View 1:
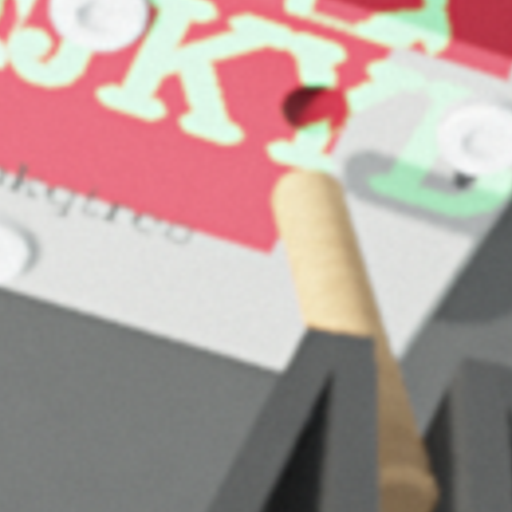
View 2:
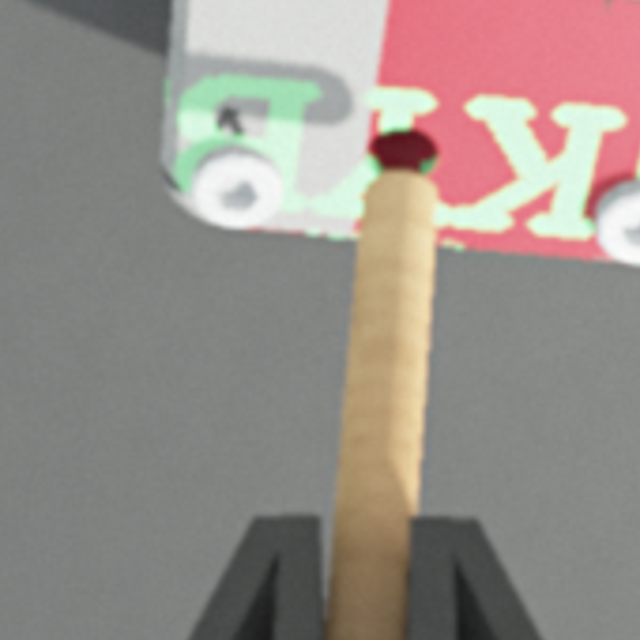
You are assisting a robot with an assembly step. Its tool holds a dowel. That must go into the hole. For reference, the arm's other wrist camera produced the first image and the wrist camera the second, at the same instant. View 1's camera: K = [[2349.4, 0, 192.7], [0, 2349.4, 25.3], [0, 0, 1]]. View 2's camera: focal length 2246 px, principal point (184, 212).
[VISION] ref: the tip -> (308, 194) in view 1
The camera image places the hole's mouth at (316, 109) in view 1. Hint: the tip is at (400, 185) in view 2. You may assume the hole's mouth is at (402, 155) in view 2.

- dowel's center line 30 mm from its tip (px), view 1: (377, 444)
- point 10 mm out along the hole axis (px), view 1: (313, 209)
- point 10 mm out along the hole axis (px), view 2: (404, 249)
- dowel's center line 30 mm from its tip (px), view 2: (367, 603)
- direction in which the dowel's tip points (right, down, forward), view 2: [0.12, -0.84, 0.52]
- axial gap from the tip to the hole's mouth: 6 mm
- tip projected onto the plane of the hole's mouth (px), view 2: (399, 128)
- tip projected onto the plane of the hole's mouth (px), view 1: (310, 133)

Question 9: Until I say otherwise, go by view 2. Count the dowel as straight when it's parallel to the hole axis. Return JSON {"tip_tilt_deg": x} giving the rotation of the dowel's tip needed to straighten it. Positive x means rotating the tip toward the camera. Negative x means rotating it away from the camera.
{"tip_tilt_deg": -17}

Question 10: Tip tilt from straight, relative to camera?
17° toward the camera.

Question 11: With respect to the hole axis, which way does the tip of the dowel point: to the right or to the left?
right

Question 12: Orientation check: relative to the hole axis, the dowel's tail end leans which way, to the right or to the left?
left

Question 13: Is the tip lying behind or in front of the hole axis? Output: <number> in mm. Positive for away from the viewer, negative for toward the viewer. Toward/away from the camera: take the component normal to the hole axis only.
-2

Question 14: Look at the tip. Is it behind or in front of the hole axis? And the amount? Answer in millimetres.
in front, 2 mm

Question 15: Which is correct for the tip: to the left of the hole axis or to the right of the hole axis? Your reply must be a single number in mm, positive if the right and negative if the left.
0

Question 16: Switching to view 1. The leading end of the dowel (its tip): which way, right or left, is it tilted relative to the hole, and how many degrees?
Left, 9°

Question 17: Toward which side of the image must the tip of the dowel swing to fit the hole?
Right
